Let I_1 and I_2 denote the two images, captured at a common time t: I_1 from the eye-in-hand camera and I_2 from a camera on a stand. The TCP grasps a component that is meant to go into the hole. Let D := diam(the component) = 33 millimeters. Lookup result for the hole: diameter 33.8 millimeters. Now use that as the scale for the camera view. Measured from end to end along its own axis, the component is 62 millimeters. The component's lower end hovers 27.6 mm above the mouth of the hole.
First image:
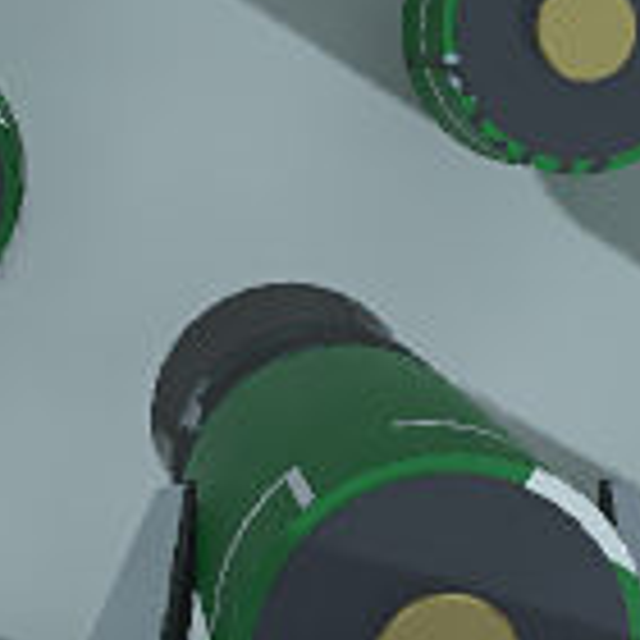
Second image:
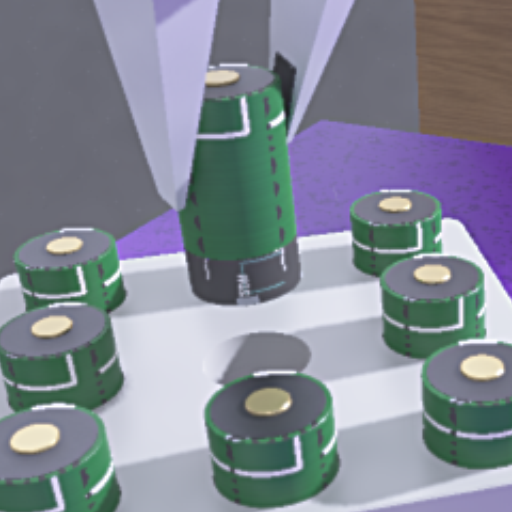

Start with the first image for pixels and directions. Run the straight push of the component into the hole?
Yes. It's lined up and straight, so push it straight in.
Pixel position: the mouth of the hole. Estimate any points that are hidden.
(286, 415)
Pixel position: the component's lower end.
(320, 469)
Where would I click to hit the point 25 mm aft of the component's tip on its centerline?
(360, 532)
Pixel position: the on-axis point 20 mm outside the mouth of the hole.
(310, 453)
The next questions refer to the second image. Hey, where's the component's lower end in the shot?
(246, 280)
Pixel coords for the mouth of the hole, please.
(257, 359)
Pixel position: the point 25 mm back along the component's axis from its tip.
(235, 203)
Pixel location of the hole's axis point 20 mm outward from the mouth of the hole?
(249, 303)
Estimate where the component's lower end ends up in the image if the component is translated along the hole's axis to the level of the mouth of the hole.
(257, 358)
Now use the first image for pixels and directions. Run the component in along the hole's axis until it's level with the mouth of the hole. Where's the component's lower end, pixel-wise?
(287, 415)
